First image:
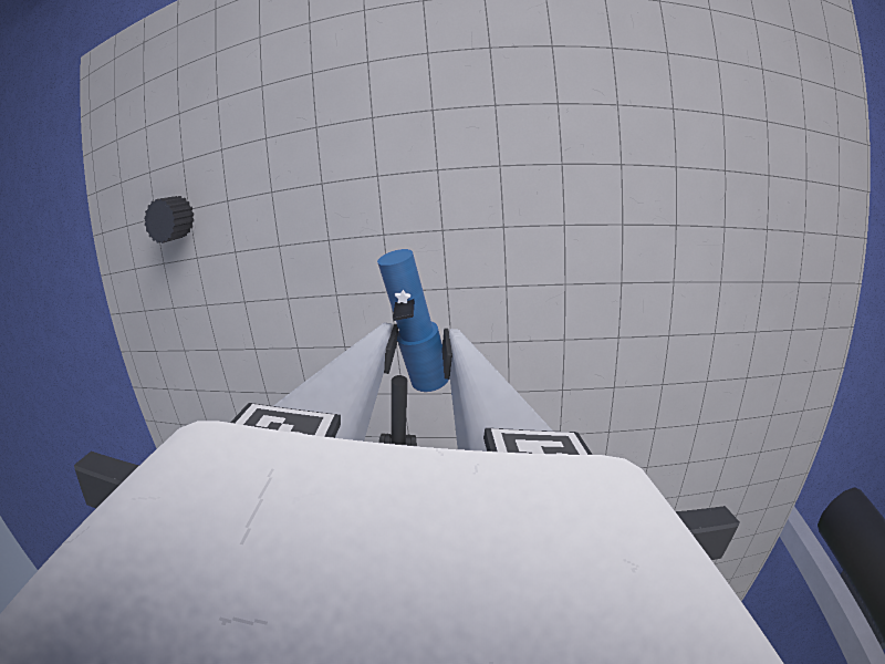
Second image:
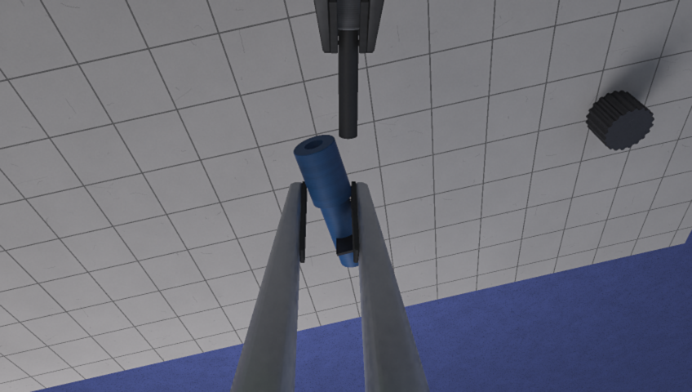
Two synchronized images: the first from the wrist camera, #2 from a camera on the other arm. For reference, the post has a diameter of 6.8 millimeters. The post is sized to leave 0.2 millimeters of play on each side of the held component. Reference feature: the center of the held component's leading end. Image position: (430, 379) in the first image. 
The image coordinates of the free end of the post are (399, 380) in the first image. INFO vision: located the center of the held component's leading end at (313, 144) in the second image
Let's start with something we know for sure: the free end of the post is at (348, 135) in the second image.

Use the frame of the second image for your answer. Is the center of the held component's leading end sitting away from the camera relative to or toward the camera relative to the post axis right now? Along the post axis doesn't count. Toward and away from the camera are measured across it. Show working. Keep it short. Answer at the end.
The second image: leading end at (313, 144), post at (348, 135)
The first image: leading end at (430, 379), post at (399, 380)
Let g be the gap along the axis, d the offset away from the second image's camera, and s the offset to the right in the second image
s ≈ -12.6 mm
In the second image it looks 3.3 mm out along the axis: 0.93 g - 0.38 d - 0.01 s = 3.3
In the first image it looks 0.9 mm out along the axis: 0.77 g + 0.64 d + 0.04 s = 0.9
Solving: g = 2.9 mm, d = -1.3 mm
=> Toward
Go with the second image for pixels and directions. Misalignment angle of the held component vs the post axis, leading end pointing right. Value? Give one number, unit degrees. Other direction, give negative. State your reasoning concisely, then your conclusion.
Leading end at (313, 144)
30 mm back along its center line: (337, 211)
If it were straight, that would be at (316, 214)
The difference has a component of 21.8 px right
At about 2.51 px/mm, that's 21.8 / 2.51 = 8.7 mm
Its rear end leans asin(8.7 / 30) = 17° that way, so its leading end points left
=> -17
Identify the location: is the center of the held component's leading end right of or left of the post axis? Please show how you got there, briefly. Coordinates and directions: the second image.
Leading end at (313, 144), post at (348, 135)
Gap along the axis ≈ 2.9 mm
Pushed straight on, it lands at (313, 137)
Its miss has a component of 34.7 px left
Scale that way ≈ 2.74 px/mm
Offset = 34.7 / 2.74 = 12.7 mm
=> Left
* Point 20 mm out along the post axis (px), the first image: (400, 340)
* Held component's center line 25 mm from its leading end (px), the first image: (415, 327)
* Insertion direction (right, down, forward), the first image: [-0.08, 0.84, 0.54]
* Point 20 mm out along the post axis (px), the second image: (347, 183)
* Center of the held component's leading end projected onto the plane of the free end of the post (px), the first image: (430, 384)
